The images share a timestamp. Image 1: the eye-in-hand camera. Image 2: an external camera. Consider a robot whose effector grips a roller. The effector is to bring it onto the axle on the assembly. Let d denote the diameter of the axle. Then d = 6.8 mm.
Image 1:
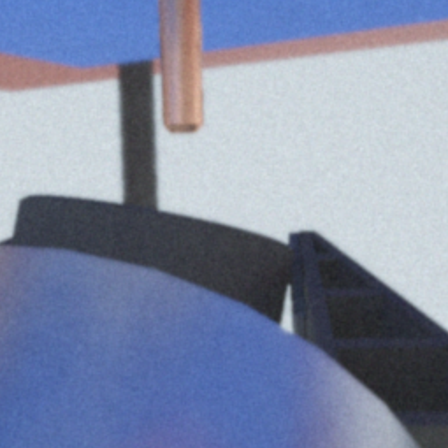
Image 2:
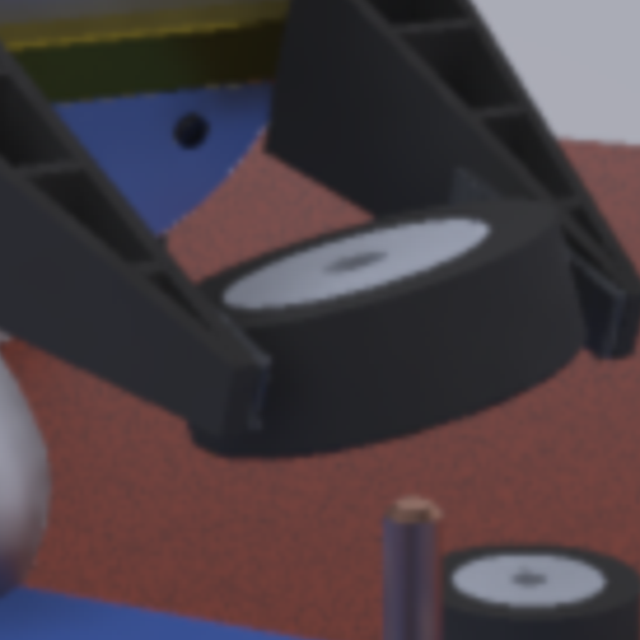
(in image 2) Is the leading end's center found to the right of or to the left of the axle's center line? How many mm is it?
Left, 2.8 mm

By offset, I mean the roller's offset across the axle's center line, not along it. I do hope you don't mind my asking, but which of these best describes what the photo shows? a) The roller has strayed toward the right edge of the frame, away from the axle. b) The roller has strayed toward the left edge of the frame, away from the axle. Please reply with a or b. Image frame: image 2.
b

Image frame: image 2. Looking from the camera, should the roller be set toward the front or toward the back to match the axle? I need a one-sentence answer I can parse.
It should be set toward the back.

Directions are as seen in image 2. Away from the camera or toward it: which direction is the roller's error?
Toward the camera.

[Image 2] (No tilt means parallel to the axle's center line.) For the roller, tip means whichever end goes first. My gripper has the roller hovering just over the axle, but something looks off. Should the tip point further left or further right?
Further left.
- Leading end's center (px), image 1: (159, 225)
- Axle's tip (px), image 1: (183, 133)
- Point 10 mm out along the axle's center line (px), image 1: (185, 195)
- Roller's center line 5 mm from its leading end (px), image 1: (153, 254)
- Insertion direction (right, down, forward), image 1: [-0.03, -0.99, -0.11]
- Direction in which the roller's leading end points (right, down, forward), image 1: [0.18, -0.98, 0.04]
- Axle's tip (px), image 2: (413, 503)
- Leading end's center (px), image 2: (389, 389)
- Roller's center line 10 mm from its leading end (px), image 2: (366, 305)
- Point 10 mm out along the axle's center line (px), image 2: (413, 420)
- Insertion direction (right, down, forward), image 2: [0.00, 0.95, 0.31]
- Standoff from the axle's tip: 14.8 mm
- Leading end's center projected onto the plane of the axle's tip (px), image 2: (388, 514)
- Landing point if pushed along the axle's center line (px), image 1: (156, 135)

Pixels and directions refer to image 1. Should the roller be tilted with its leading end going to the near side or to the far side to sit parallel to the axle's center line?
Near side
